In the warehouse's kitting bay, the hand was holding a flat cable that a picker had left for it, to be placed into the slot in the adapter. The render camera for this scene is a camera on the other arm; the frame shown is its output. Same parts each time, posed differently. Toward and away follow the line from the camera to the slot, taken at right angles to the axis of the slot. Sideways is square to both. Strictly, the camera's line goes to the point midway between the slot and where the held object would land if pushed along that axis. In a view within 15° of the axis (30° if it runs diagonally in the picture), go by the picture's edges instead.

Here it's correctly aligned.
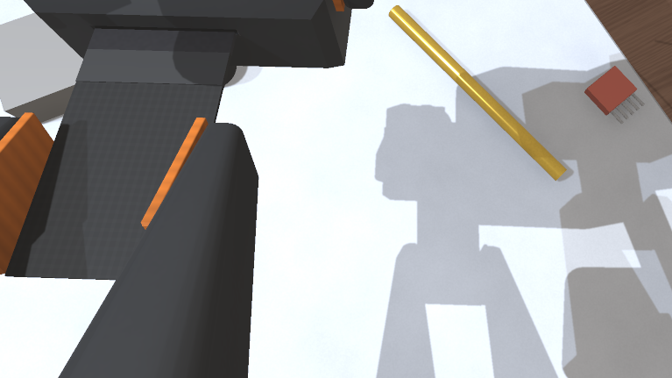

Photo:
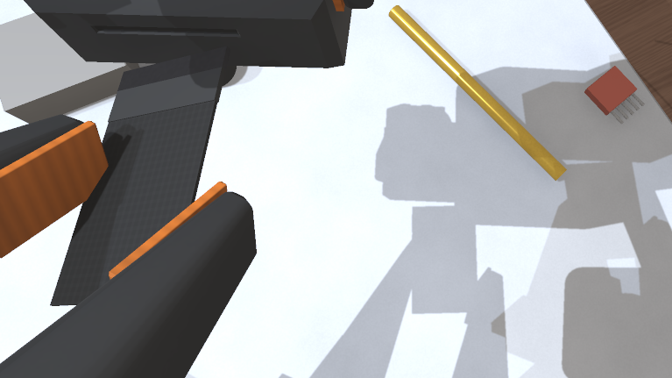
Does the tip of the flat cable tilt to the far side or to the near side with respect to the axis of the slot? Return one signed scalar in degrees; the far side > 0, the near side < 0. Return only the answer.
0
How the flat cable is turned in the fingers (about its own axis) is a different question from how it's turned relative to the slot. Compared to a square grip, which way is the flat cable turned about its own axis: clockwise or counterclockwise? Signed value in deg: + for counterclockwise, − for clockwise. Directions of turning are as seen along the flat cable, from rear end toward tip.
+19
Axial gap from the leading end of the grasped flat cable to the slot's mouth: 2.4 mm

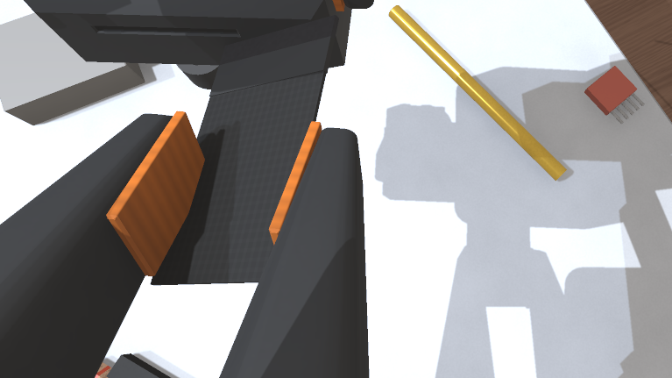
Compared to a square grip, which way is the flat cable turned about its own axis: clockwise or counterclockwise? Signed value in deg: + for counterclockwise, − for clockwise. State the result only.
+26
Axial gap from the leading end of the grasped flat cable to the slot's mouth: 0.7 mm
